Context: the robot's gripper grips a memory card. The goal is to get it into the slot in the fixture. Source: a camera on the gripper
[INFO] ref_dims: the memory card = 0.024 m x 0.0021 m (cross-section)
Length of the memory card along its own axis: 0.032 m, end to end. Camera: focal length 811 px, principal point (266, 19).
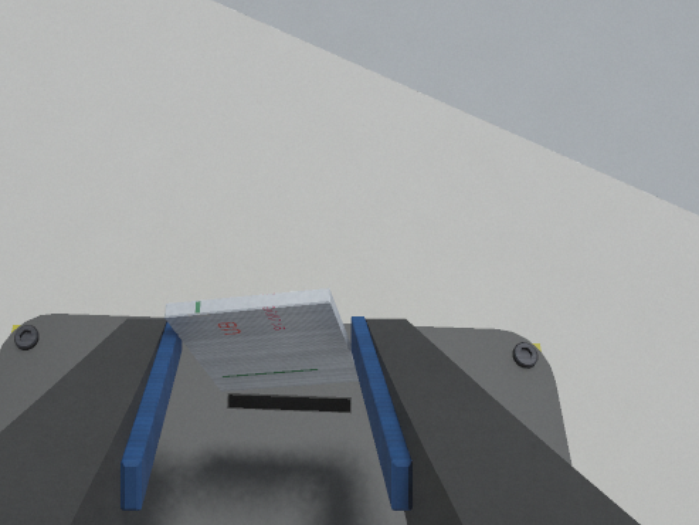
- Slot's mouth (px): (289, 403)
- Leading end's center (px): (290, 380)
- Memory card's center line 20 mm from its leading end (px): (264, 335)
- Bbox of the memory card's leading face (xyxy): [221, 368, 361, 392]
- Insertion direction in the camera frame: [0.00, 0.66, 0.75]
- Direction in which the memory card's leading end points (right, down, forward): [0.22, 0.66, 0.72]
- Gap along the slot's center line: 28.2 mm
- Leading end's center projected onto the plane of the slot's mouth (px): (287, 428)
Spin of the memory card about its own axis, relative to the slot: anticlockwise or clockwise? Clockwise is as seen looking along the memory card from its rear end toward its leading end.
Anticlockwise
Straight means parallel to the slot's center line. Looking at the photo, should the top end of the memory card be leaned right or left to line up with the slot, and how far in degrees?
Right, 13°
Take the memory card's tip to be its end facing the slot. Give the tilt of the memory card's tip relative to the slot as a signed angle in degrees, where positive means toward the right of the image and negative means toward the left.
+13°
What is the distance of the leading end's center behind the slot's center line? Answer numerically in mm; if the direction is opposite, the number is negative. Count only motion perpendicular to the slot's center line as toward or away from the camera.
-4.7
